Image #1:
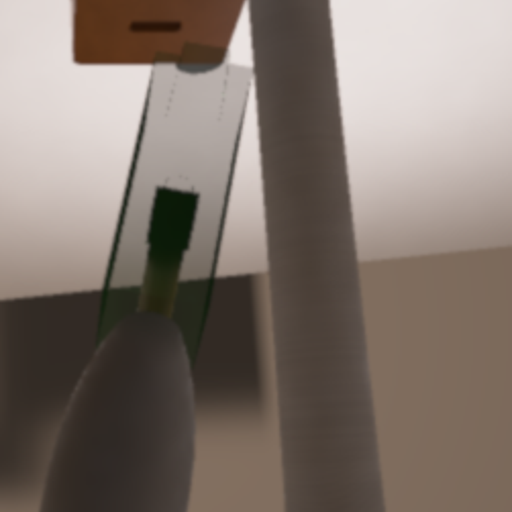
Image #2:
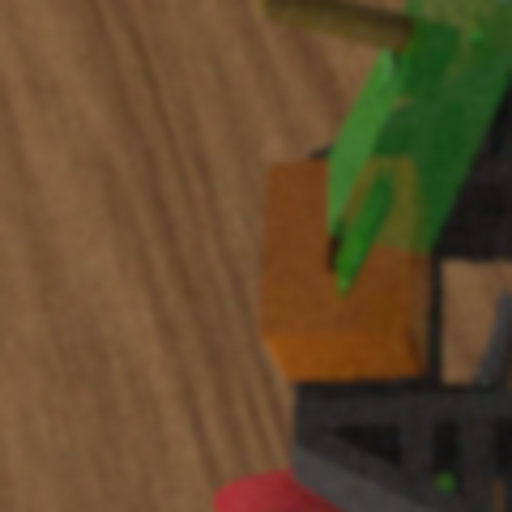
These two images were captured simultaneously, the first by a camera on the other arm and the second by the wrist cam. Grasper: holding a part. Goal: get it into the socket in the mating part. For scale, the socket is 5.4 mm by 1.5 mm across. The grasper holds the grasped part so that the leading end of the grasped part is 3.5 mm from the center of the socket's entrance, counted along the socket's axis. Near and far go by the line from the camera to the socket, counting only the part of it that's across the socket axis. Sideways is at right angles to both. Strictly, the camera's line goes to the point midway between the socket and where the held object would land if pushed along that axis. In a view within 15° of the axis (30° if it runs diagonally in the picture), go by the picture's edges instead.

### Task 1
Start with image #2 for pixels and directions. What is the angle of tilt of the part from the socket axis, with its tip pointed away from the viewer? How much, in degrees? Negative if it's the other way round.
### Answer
-5
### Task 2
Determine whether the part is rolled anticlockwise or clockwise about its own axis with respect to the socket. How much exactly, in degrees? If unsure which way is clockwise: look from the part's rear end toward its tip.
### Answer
Anticlockwise, 1°
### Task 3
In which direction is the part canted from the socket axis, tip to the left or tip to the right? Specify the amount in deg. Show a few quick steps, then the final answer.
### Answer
Tip at (342,277)
30 mm back along its center line: (467,19)
If it were straight, that would be at (263,89)
The difference has a component of 219.4 px to the right
At about 14.7 px/mm, that's 219.4 / 14.7 = 14.9 mm
Its rear end leans asin(14.9 / 30) = 30° that way, so its tip points to the left
Final answer: Left, 30°
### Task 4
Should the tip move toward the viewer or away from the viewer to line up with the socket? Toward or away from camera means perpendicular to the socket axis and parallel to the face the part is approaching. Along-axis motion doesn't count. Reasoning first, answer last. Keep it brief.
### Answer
Image #2: tip at (342,277), socket at (337,244)
Image #1: tip at (207,49), socket at (155,26)
Let g be the gap along the axis, d the offset away from image #2's camera, and s the offset to the right in image #2
s ≈ -0.7 mm
In image #2 it looks -2.7 mm out along the axis: 0.47 g + 0.88 d = -2.7
In image #1 it looks 2.6 mm out along the axis: 0.8 g + 0.12 d - 0.58 s = 2.6
Solving: g = 3.5 mm, d = -4.9 mm
Final answer: Away
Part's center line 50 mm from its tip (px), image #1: (118,479)
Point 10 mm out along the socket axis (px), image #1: (162,114)
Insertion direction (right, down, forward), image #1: [-0.04, -0.96, 0.26]
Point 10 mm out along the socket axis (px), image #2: (315,190)
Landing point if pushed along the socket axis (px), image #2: (349,294)
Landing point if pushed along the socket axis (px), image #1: (204,19)
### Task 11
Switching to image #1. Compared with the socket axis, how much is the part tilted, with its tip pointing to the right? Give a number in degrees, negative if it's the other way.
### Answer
9
